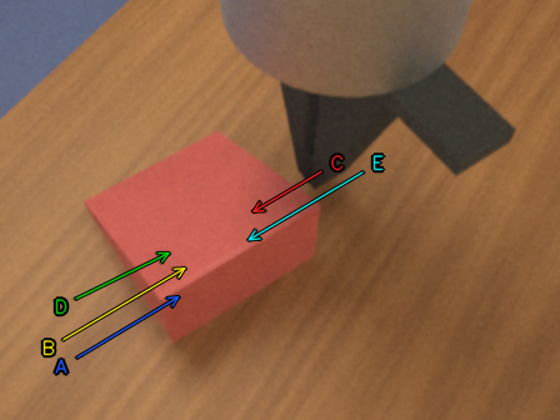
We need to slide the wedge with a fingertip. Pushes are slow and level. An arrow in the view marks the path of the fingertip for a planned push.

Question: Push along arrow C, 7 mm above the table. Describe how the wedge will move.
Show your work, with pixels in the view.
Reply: The push goes from (321, 171) to (253, 211).
In the view, it goes mostly left.
The center of mass is at (208, 232). Projected to the push's height, it's at (209, 238).
The push's line passes through the center of mass.
Pushing left, through the center of mass, slides it with almost no turn.
Answer: It slides along with almost no turn.
